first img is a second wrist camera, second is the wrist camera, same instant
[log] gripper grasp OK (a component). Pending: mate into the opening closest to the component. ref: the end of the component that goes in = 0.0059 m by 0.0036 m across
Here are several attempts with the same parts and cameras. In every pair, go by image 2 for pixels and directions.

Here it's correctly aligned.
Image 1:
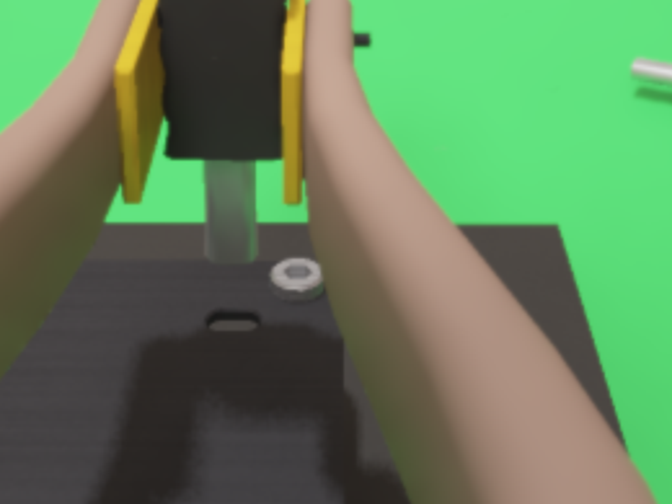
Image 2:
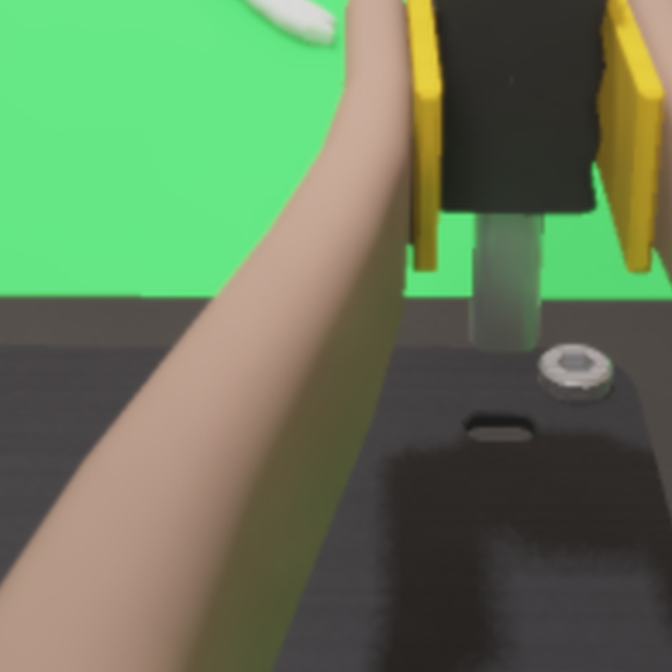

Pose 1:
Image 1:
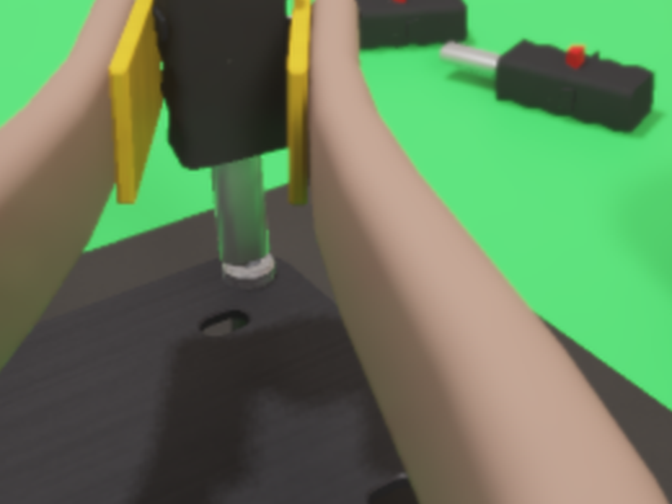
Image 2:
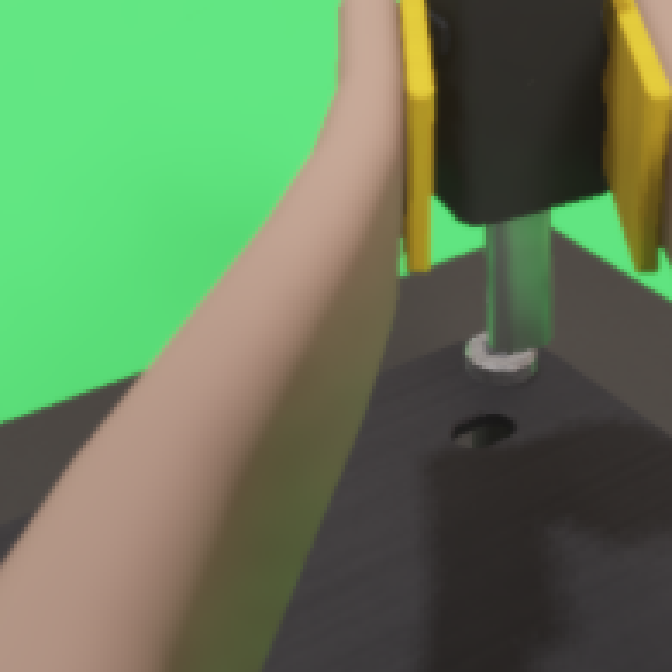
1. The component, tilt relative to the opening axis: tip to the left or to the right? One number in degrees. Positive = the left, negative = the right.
-3

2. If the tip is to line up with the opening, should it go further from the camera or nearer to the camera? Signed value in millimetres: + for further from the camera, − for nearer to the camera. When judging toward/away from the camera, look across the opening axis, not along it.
2

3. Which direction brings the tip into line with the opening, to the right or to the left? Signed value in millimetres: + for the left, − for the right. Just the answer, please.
3

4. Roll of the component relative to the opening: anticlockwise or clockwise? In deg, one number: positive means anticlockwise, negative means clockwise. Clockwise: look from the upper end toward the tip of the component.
-13

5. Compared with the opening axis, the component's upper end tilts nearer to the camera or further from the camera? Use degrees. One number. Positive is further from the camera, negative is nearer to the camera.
-1

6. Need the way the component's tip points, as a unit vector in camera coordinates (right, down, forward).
[0.06, 0.93, 0.35]

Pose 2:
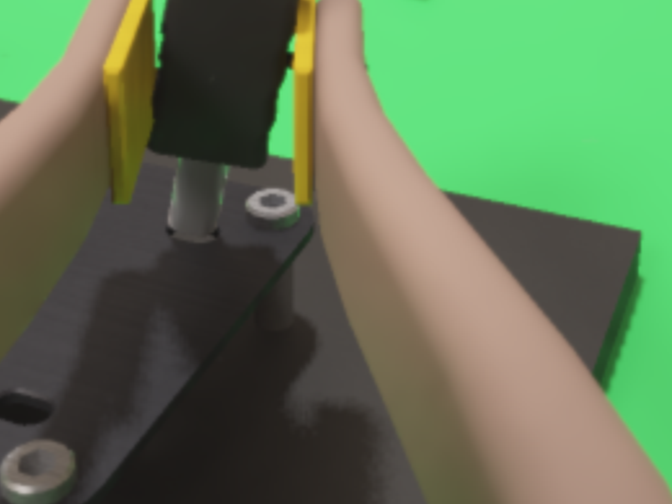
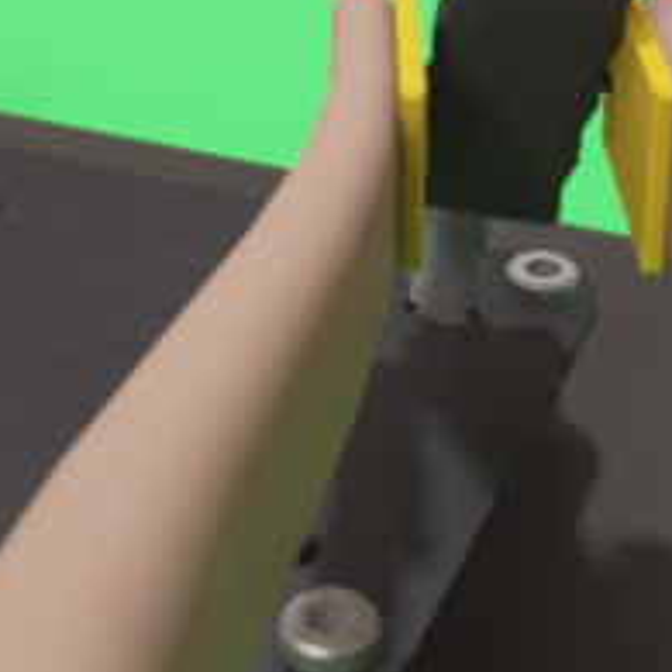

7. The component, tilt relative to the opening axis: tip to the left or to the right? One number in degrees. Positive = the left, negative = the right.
12

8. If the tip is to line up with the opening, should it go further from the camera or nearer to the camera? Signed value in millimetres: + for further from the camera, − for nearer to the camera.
0

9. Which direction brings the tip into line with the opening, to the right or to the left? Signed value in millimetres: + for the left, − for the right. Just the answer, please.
0

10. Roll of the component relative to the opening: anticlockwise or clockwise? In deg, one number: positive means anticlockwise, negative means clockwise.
23

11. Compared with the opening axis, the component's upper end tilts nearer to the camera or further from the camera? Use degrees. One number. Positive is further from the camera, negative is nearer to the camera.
-14

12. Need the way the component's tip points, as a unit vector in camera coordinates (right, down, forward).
[-0.19, 0.81, 0.56]

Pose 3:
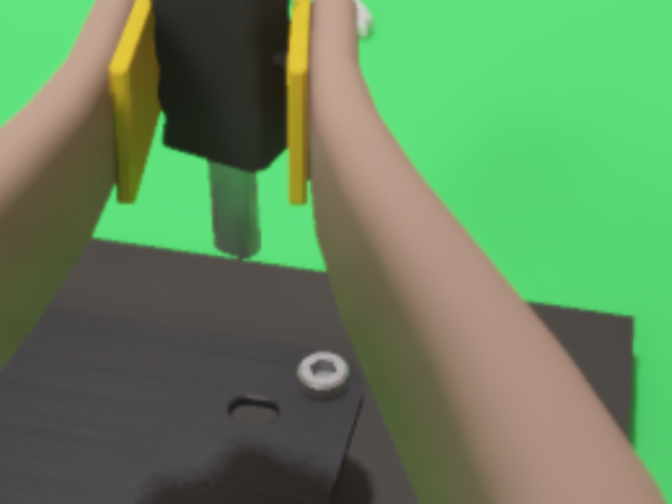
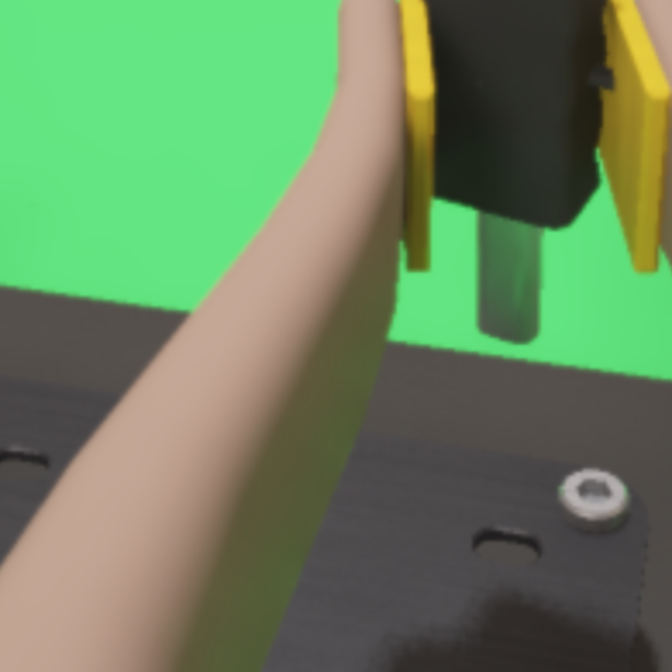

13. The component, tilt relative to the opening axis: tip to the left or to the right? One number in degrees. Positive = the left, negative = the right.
0

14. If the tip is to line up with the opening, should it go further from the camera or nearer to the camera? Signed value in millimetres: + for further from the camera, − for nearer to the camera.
1

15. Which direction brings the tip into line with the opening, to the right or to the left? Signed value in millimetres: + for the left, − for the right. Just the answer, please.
0

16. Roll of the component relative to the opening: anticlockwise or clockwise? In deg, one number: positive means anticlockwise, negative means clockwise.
-14

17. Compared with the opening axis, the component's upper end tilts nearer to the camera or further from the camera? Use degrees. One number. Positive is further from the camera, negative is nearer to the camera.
0

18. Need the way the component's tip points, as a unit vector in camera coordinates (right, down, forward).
[0.02, 0.90, 0.43]

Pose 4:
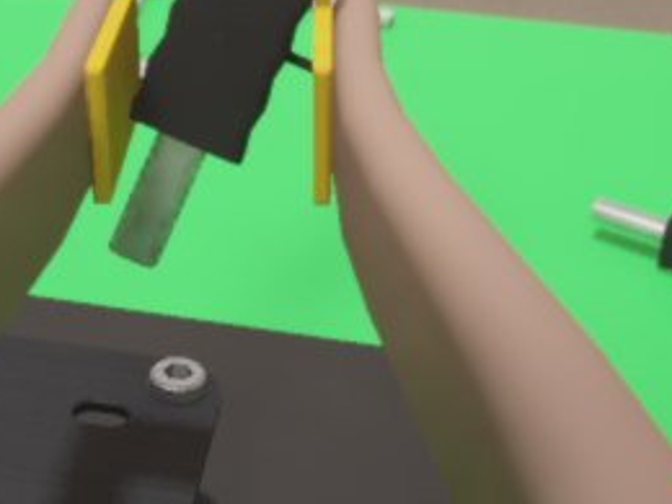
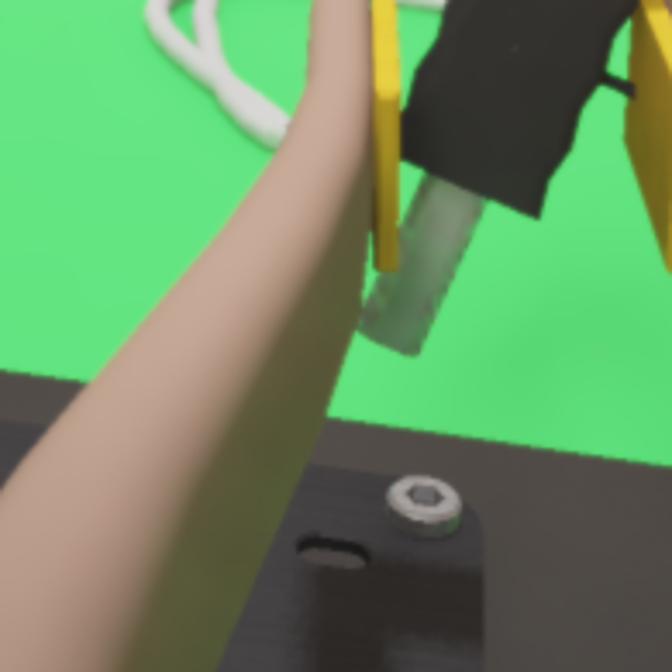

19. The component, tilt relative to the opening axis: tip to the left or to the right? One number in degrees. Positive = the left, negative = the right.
16

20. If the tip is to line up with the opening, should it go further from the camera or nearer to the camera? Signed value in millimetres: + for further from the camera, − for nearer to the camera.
0

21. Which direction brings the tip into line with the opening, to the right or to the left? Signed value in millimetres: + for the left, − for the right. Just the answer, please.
2

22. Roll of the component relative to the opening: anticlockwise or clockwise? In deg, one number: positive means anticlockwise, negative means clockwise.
0

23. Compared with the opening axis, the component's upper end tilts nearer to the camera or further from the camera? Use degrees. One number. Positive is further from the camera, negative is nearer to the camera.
13

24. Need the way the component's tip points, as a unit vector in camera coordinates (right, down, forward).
[-0.41, 0.91, 0.07]
